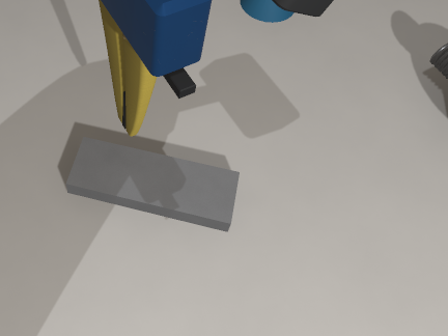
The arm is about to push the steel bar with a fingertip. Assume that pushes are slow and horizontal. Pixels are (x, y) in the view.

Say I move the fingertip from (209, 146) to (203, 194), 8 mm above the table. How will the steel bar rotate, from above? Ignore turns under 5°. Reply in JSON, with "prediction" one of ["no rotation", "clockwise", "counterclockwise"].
{"prediction": "clockwise"}
